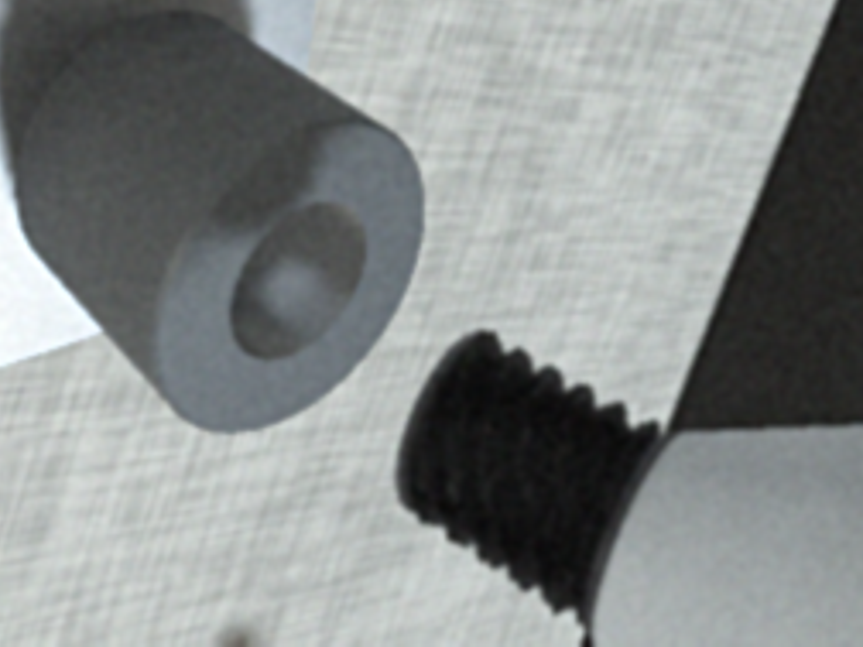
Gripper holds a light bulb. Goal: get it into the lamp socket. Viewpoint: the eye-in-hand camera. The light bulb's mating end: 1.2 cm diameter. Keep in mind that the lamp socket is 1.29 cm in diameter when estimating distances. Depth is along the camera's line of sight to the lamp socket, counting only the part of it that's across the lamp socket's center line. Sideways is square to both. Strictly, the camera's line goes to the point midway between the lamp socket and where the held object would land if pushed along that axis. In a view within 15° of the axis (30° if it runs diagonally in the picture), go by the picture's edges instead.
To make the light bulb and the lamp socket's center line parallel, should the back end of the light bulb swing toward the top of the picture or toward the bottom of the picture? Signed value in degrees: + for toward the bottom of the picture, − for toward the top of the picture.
10
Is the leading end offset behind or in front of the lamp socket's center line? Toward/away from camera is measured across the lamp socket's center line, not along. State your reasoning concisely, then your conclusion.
Leading end at [443, 416], lamp socket at [300, 281]
Gap along the axis ≈ 15.9 mm
Pushed straight in, it lands at [273, 269]
Its miss has a component of 28.7 px toward the viewer
Scale that way ≈ 8.72 px/mm
Offset = 28.7 / 8.72 = 3.3 mm
=> in front
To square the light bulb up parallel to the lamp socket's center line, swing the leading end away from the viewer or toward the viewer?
away
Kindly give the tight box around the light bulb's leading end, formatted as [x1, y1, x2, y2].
[391, 326, 491, 507]
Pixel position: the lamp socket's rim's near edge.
[257, 244]
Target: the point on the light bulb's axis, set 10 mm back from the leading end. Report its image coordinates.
[607, 517]
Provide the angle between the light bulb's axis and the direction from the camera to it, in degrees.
72
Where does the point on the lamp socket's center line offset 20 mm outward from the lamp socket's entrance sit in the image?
[523, 472]
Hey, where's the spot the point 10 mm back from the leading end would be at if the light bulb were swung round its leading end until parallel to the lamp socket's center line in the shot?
[583, 537]
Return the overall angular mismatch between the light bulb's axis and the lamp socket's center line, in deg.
14
